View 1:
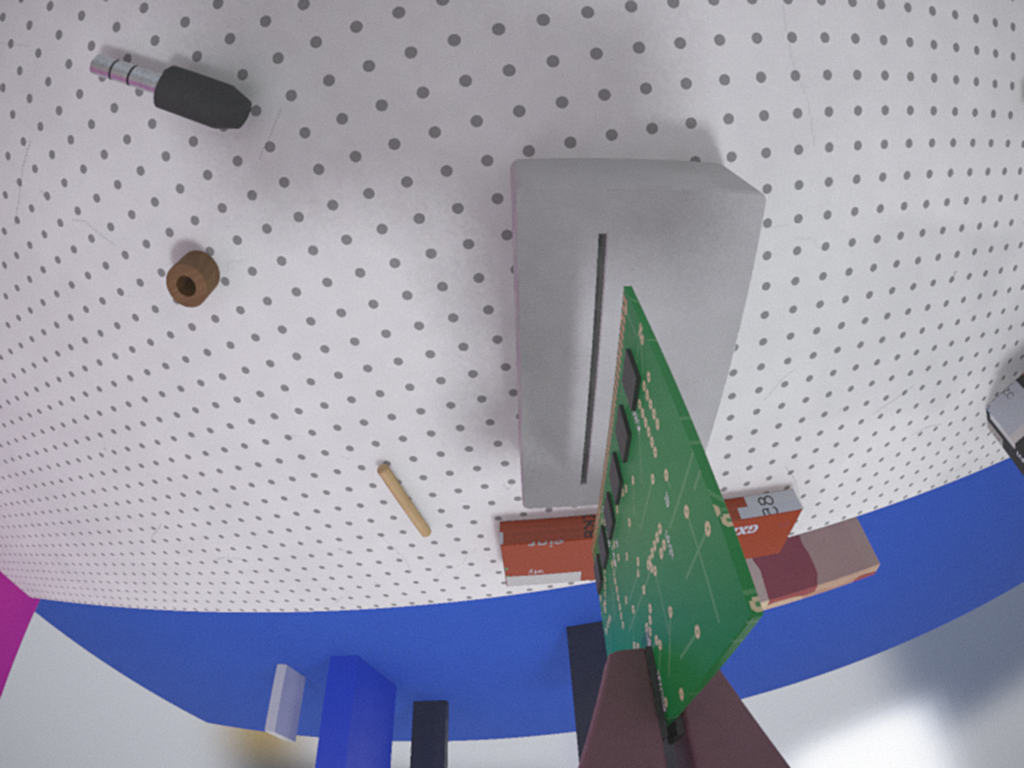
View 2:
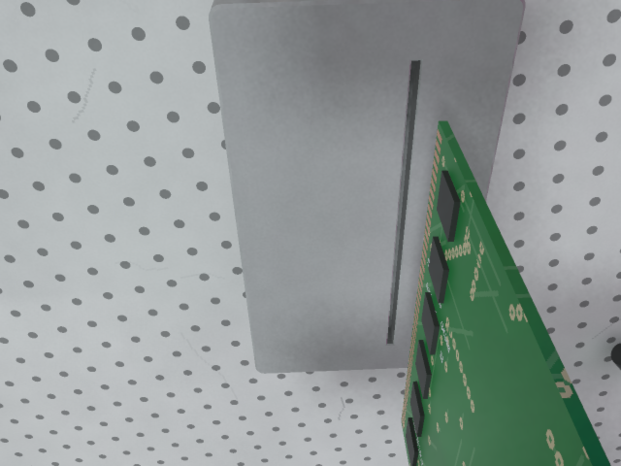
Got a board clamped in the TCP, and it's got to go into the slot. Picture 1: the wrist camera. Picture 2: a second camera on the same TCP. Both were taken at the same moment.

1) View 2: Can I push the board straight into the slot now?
Yes. It's lined up and straight, so push it straight in.
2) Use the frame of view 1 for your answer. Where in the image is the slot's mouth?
x=592, y=381
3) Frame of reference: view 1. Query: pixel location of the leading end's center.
x=608, y=447
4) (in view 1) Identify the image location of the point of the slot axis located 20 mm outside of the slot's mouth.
x=604, y=429
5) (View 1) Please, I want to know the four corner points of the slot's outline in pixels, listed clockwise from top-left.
x=598, y=241, x=606, y=241, x=586, y=480, x=580, y=481
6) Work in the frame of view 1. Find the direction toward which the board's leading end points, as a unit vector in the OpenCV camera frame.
[-0.03, -0.62, 0.78]
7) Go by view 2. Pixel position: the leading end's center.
x=419, y=302
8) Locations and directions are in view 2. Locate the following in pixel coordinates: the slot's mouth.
x=400, y=229
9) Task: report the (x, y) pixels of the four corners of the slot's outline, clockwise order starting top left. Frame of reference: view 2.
x=410, y=69, x=420, y=69, x=393, y=340, x=387, y=340
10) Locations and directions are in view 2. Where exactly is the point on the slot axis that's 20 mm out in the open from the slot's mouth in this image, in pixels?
x=414, y=282
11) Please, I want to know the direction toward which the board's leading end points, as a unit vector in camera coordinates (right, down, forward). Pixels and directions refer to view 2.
[-0.03, -0.62, 0.79]
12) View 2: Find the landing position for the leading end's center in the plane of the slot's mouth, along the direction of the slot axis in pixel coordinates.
x=400, y=229
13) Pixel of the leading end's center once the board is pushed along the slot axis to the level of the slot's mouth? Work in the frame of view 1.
x=593, y=381
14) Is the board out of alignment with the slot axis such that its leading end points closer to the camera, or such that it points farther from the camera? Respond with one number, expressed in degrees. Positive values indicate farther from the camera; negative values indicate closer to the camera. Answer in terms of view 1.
0
